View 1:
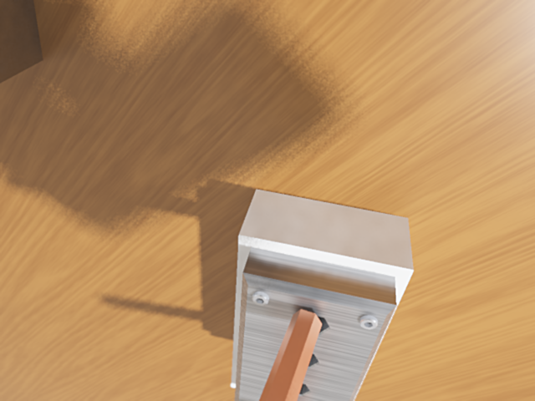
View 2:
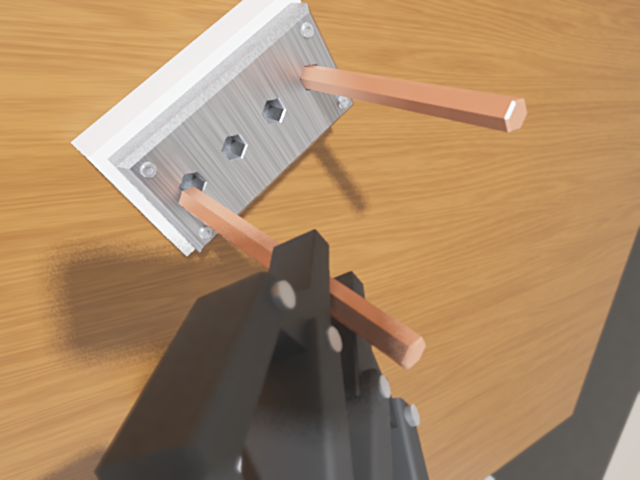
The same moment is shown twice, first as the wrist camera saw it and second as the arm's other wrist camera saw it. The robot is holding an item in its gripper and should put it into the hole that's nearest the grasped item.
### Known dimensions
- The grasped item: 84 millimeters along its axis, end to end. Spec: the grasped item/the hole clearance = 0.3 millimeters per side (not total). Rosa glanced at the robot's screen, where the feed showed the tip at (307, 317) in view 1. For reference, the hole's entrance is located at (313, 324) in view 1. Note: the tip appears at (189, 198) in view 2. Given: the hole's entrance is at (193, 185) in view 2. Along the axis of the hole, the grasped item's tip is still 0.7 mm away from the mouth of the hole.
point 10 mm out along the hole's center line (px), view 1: (308, 359)
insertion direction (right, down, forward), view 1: [0.20, -0.60, 0.77]
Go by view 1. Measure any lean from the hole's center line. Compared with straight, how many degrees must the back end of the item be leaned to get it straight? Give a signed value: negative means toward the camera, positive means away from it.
-2°
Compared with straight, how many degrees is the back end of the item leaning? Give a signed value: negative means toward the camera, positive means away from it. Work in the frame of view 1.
+2°
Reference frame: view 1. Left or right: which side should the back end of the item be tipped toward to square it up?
Right
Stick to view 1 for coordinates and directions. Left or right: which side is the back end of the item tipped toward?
Left
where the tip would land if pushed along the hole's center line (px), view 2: (188, 197)
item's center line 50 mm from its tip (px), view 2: (301, 275)
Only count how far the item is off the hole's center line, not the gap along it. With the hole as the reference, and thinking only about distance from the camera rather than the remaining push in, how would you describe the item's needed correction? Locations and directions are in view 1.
Further from the camera
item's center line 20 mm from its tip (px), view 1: (281, 391)
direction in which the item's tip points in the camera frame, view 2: [-0.69, -0.42, 0.59]
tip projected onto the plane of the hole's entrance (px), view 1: (308, 315)
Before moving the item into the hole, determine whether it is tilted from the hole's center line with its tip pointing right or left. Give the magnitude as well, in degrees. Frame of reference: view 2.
left, 7 degrees
